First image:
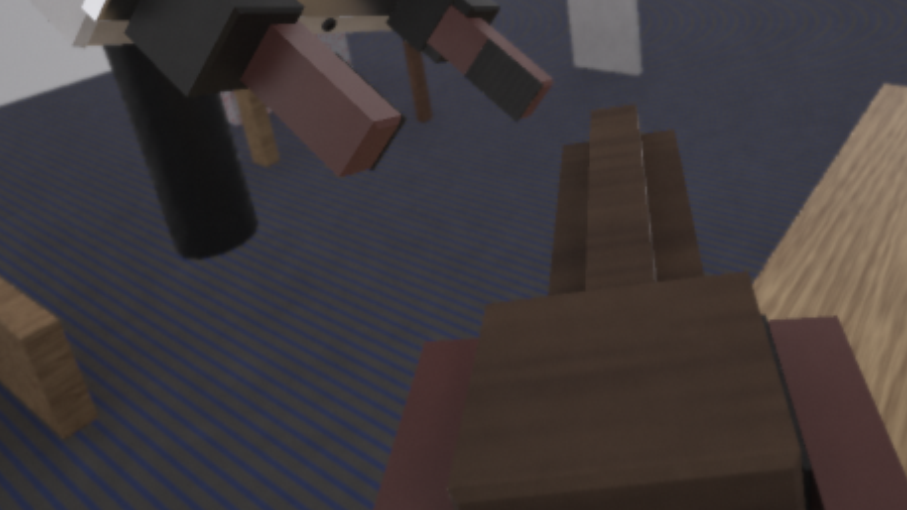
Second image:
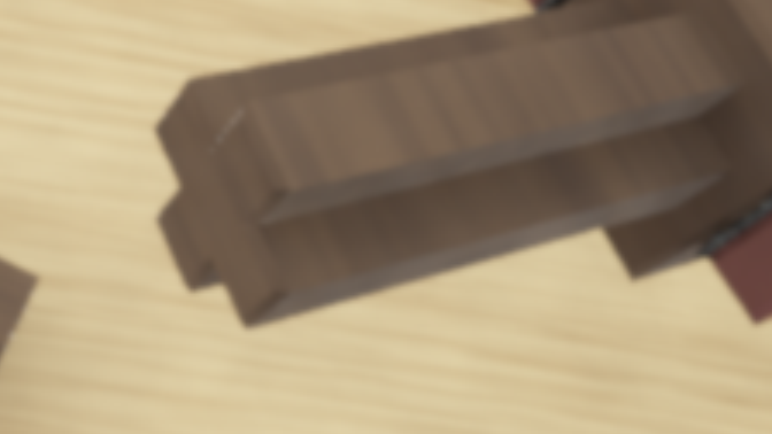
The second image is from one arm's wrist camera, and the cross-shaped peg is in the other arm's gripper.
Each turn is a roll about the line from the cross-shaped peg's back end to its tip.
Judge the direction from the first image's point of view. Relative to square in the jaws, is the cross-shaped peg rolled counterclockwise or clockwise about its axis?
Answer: counterclockwise

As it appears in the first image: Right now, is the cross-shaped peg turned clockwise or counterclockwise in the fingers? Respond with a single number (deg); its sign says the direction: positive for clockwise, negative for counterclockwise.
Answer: -4

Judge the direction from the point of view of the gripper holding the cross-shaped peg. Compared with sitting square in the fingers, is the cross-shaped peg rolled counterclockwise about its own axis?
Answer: yes
